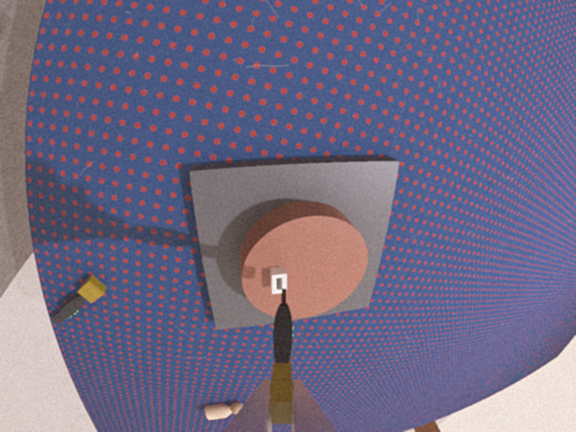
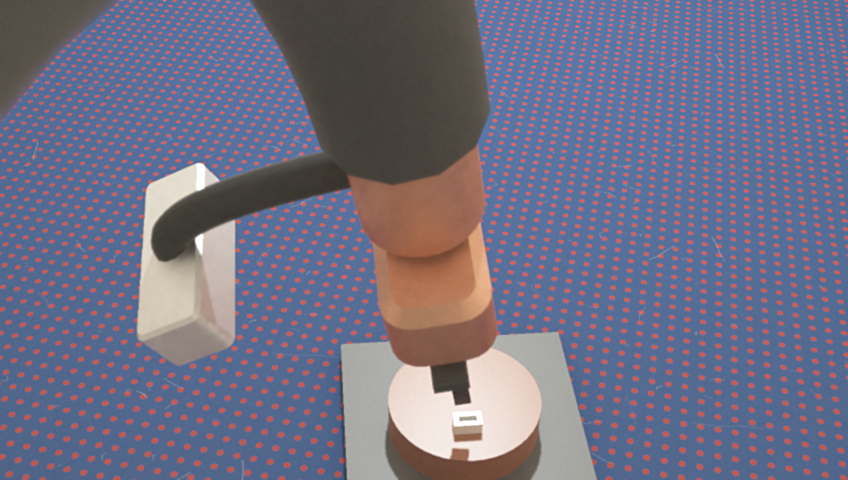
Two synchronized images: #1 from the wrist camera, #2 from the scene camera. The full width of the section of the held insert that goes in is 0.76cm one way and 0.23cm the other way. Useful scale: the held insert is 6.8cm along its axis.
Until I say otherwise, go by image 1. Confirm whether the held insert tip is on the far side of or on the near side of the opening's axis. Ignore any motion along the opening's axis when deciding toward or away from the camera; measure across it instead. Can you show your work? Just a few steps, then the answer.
Image 1: tip at (284, 294), opening at (279, 284)
Image 2: tip at (463, 402), opening at (467, 418)
Let g be the gap along the axis, d the offset away from image 1's camera, and s the offset to the right in image 1
s ≈ 0.7 mm
In image 1 it looks 5.6 mm out along the axis: 0.68 g + 0.74 d = 5.6
In image 2 it looks -2.6 mm across the axis (right is positive): 0.93 d - 0.37 s = -2.6
Solving: g = 11.0 mm, d = -2.5 mm
Answer: Near side

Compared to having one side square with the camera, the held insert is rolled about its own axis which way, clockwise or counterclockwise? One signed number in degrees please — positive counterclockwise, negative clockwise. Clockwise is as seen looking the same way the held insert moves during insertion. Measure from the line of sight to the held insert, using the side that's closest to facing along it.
1

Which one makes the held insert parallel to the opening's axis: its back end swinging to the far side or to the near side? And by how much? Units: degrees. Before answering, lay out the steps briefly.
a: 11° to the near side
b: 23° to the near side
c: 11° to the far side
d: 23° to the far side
If it were straight, the held insert would be seen about 45° from end-on
It's seen about 34° from end-on
Its back end leans 45 - 34 = 11° to the near side, so its tip points to the far side
Answer: c

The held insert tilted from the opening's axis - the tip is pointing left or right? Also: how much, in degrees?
Right, 10°

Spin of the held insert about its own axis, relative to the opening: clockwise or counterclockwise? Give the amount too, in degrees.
0°
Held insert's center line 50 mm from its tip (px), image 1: (282, 372)
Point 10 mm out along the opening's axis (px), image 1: (283, 297)
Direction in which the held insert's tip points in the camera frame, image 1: [0.00, -0.32, 0.95]
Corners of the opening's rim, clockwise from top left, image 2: (458, 416), (476, 415), (477, 420), (459, 421)
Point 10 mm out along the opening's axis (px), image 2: (468, 404)
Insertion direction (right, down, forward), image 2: [-0.01, 0.76, 0.65]
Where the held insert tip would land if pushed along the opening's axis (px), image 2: (462, 418)
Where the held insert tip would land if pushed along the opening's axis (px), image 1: (279, 280)

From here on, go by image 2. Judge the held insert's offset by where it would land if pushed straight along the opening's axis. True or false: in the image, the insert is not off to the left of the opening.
False
